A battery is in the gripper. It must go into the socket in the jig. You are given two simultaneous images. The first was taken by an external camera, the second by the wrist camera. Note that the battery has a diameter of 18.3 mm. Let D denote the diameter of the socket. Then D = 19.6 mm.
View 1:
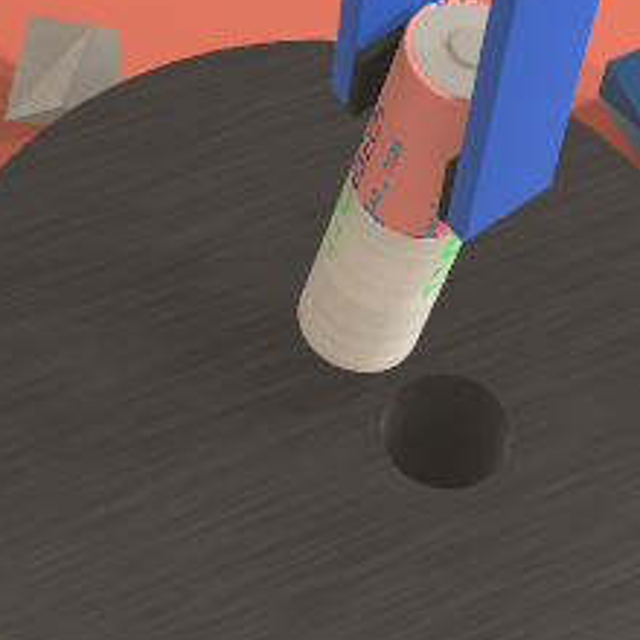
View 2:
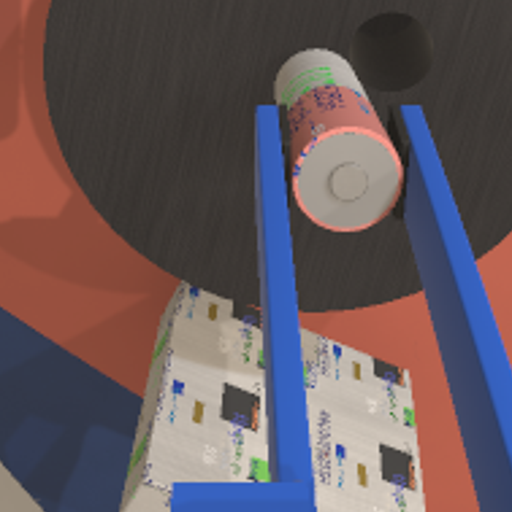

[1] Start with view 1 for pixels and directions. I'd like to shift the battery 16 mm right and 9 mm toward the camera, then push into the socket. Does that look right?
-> Not yet. Swing the battery's tail end 9 deg left and 3 deg toward the camera, pivoting on its tip. Then make that move, and push it straight in.
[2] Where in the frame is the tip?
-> (357, 320)
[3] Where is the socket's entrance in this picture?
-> (445, 430)
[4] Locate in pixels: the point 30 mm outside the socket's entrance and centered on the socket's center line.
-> (466, 326)
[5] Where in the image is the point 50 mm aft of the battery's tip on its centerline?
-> (443, 119)
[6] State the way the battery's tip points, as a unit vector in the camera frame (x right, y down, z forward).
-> [-0.26, 0.62, 0.74]
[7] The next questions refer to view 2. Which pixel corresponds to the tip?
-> (315, 89)
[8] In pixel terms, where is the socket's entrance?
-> (391, 52)
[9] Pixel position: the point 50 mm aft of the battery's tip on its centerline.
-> (339, 154)
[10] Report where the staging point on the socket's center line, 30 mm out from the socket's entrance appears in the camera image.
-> (402, 103)
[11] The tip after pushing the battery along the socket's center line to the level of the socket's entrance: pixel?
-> (315, 69)
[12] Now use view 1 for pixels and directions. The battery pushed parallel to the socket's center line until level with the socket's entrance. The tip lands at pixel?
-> (352, 363)
